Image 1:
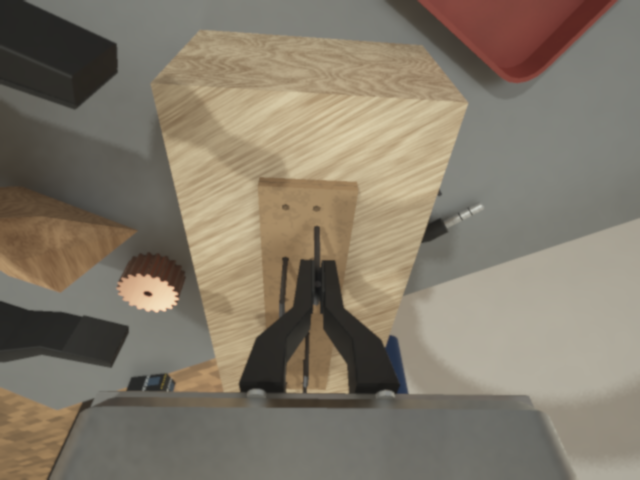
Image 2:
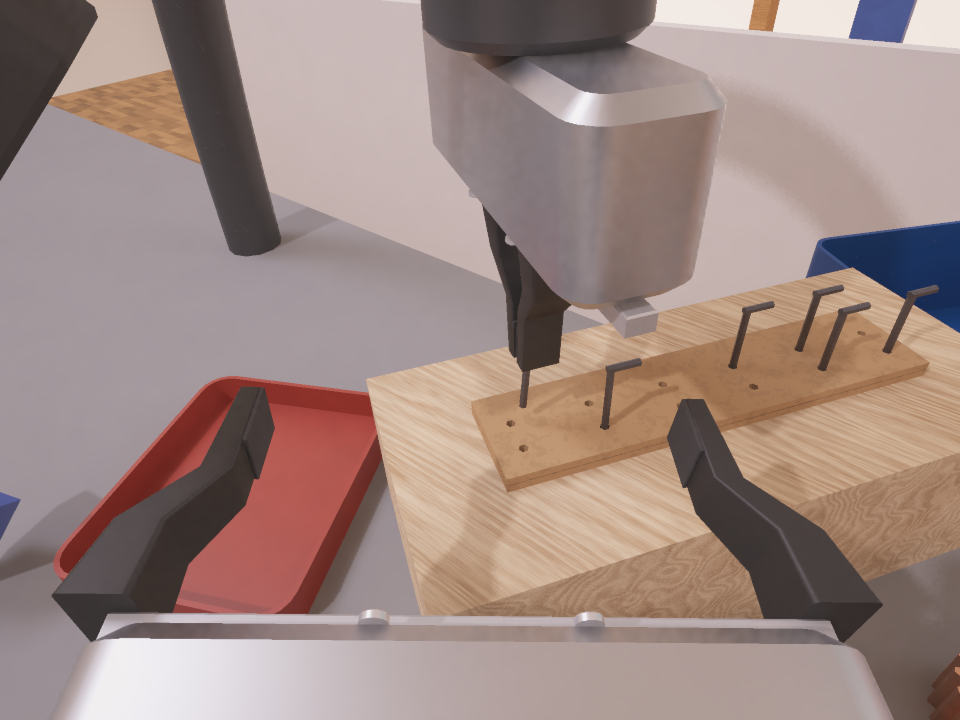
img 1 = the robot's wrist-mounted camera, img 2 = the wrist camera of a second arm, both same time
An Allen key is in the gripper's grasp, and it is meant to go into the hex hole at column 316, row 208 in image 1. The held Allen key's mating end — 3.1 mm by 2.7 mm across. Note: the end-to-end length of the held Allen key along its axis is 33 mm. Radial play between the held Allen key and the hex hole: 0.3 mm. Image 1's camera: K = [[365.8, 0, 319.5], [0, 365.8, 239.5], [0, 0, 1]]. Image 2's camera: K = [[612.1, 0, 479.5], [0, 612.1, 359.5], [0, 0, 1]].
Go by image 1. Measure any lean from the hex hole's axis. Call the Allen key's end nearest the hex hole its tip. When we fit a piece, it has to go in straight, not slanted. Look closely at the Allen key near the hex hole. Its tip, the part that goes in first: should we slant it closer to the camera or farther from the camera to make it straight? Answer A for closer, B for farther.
B

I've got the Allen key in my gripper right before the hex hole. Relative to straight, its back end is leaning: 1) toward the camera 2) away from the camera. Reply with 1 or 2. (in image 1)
2

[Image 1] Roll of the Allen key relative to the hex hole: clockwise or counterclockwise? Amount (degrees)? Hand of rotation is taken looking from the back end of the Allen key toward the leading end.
Can't tell exactly from this view: probably between 6° clockwise and 28° counterclockwise. I'd look again from closer, or from another side.

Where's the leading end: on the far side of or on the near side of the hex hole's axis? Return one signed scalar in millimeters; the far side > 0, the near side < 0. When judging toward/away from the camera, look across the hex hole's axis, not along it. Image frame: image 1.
5.0

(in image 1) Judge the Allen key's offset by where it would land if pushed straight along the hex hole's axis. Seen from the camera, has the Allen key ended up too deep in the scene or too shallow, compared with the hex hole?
Too deep
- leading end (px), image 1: (316, 227)
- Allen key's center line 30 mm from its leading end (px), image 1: (317, 282)
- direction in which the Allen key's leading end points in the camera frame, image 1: [-0.01, -0.73, 0.68]
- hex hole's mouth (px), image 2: (510, 423)
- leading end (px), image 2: (522, 406)
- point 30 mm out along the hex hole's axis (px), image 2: (509, 362)
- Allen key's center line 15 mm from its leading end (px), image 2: (526, 374)
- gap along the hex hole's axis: 7.0 mm
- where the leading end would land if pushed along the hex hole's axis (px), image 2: (522, 419)
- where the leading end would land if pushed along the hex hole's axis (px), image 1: (316, 217)
